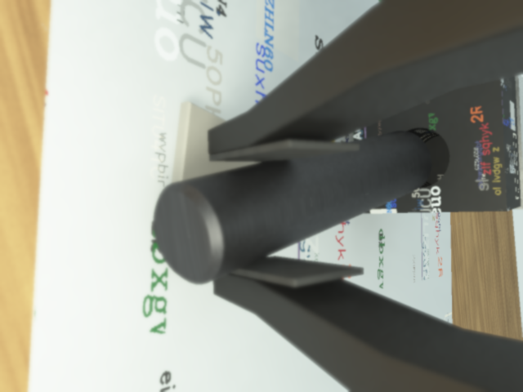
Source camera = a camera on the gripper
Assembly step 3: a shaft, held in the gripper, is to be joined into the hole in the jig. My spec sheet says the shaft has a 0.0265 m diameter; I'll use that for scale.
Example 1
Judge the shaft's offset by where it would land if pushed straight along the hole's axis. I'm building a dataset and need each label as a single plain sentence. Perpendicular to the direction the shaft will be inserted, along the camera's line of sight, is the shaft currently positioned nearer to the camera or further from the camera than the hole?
It is positioned further from the camera.
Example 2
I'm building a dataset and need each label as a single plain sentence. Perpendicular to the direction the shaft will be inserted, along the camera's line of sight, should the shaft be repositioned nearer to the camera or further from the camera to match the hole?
It should be repositioned nearer to the camera.
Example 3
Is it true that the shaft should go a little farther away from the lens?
No
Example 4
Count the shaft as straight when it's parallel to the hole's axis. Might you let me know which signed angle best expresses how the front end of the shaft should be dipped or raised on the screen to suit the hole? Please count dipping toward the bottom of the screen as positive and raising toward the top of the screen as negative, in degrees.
+11°
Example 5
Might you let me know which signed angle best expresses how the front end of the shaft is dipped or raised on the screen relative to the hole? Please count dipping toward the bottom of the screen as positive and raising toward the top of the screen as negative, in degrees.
-11°
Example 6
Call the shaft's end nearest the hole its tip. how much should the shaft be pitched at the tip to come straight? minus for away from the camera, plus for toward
-7°
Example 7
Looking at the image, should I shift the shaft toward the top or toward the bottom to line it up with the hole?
Shift it toward the top of the image.
